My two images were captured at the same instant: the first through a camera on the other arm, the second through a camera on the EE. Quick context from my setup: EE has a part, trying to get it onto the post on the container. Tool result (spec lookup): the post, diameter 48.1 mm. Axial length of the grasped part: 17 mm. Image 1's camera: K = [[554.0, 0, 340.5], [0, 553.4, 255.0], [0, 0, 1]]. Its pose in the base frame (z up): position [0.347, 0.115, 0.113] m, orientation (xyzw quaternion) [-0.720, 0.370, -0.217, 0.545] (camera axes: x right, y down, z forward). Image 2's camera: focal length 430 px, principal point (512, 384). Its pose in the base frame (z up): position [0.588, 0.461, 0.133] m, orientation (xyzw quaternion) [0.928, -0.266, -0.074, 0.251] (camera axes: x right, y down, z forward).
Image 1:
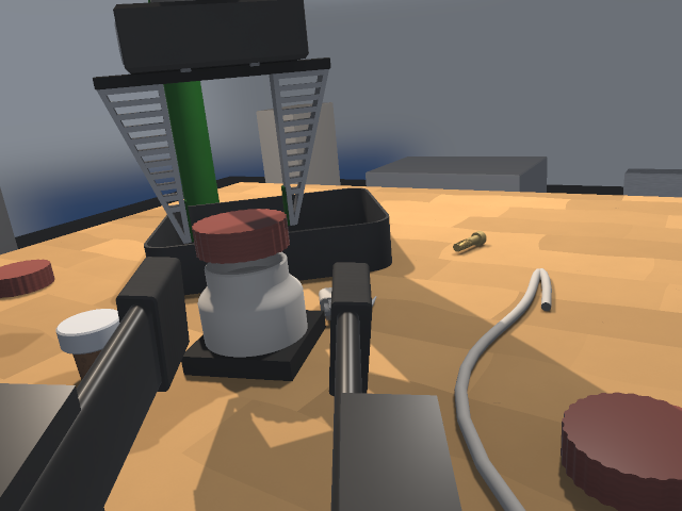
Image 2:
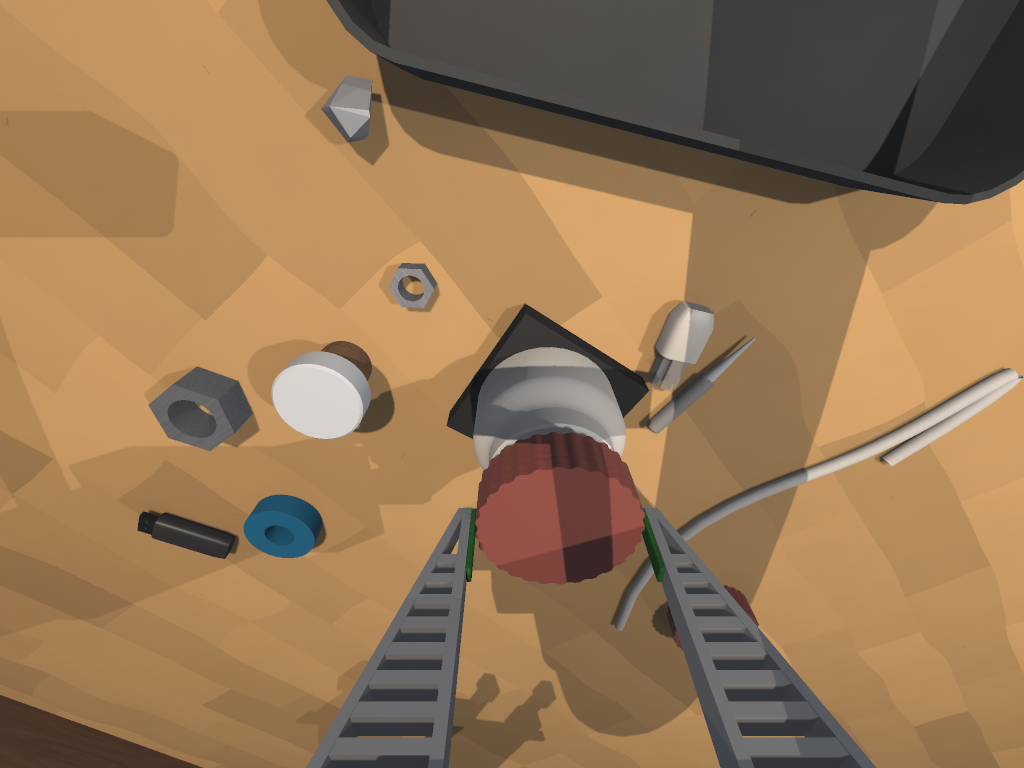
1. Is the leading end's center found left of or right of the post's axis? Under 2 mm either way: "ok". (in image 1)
ok
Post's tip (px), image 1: (245, 260)
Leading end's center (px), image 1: (243, 248)
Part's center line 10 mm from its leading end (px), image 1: (241, 231)
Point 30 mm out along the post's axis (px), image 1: (238, 211)
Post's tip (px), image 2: (553, 478)
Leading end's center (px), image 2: (555, 493)
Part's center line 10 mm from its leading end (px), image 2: (557, 515)
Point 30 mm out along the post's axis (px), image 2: (561, 546)
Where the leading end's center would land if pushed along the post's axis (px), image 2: (553, 478)
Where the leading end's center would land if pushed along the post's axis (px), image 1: (245, 260)
